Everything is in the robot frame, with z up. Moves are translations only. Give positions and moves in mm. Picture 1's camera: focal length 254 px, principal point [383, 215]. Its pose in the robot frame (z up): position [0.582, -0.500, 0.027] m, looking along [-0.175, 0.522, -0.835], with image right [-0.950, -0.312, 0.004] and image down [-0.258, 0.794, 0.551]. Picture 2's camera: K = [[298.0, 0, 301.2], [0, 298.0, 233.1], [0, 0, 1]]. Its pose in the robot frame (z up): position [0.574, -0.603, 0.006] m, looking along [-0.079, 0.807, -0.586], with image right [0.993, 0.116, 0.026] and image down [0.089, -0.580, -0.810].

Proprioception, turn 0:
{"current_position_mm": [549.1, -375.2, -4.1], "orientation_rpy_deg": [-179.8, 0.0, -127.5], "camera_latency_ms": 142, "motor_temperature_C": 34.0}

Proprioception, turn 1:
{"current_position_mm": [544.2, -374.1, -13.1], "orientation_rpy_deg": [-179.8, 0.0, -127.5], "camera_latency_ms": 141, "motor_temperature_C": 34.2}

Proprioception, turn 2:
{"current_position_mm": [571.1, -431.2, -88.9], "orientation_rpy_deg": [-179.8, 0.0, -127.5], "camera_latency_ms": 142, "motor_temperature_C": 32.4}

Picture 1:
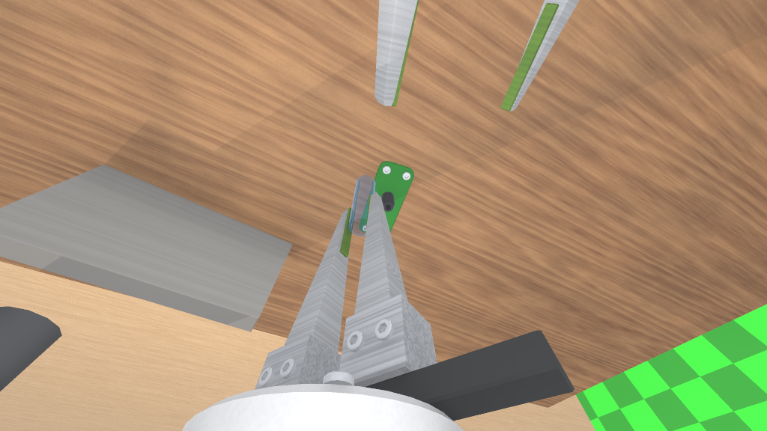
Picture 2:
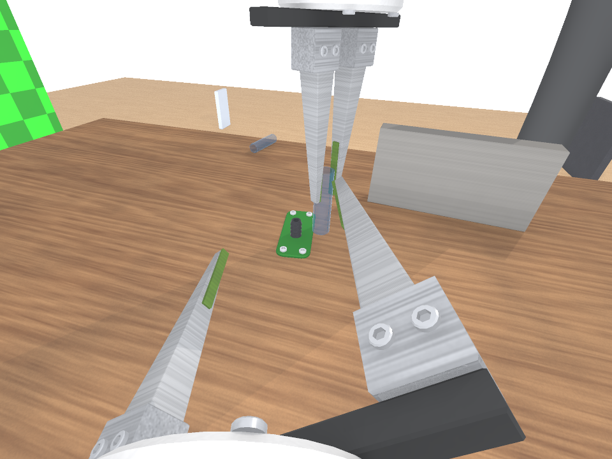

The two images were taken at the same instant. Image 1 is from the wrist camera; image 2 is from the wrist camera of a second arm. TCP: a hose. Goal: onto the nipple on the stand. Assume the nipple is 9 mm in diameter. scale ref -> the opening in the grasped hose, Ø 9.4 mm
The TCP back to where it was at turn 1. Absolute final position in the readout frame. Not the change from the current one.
[544.2, -374.1, -13.1]
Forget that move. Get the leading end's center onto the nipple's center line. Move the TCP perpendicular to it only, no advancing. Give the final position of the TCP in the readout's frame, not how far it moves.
[551.9, -418.1, -88.9]
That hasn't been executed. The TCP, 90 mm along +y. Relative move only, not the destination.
[0.0, 90.0, 0.0]
